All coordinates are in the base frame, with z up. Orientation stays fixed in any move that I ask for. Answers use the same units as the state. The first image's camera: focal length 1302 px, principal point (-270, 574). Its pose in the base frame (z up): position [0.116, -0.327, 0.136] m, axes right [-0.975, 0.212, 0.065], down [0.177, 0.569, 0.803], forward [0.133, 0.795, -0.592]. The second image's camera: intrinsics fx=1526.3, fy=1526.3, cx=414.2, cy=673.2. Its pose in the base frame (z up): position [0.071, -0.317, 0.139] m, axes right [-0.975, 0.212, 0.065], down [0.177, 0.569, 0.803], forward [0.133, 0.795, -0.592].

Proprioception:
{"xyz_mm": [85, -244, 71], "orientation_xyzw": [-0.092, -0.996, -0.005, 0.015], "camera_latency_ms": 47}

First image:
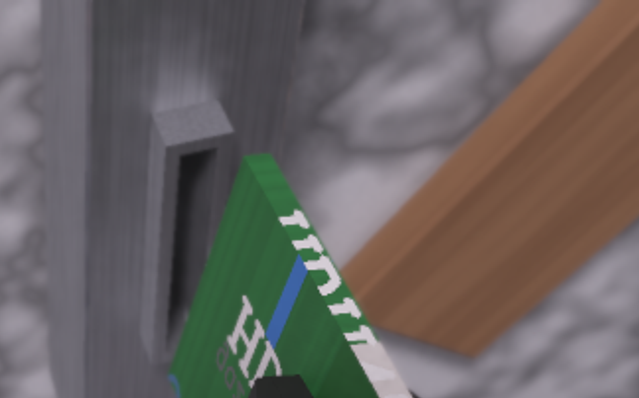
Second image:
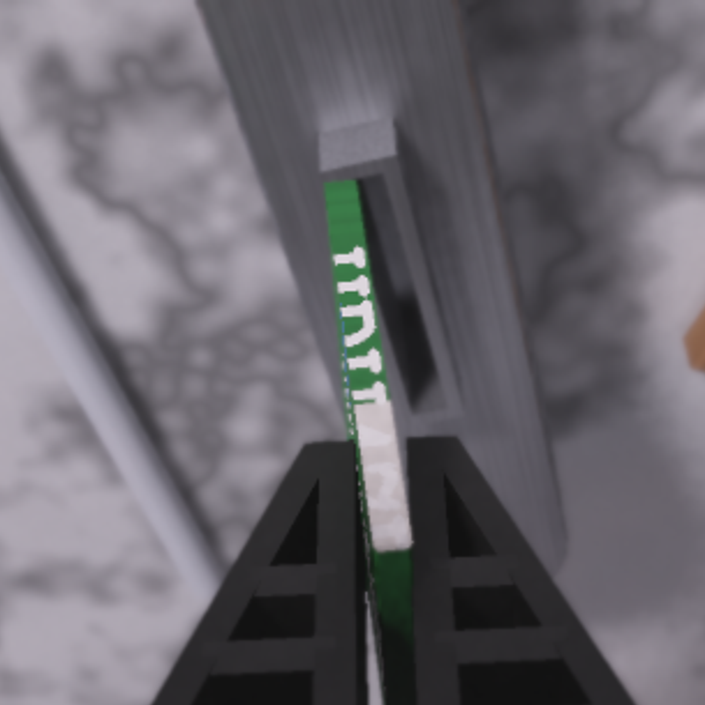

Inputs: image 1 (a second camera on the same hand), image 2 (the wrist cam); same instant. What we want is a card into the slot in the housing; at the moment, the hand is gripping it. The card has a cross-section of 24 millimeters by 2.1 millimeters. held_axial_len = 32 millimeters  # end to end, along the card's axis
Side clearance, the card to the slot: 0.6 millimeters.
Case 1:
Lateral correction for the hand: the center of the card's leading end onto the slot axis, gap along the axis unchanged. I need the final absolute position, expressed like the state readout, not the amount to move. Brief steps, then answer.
Now at [85, -244, 71]
Move by [-2, 10, 0]
x: 85 - 2 = 83
y: -244 + 10 = -234
z: 71 + 0 = 71
So: [83, -234, 71]

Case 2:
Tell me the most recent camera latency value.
47 ms

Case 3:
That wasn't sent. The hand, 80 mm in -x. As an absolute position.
[5, -244, 71]
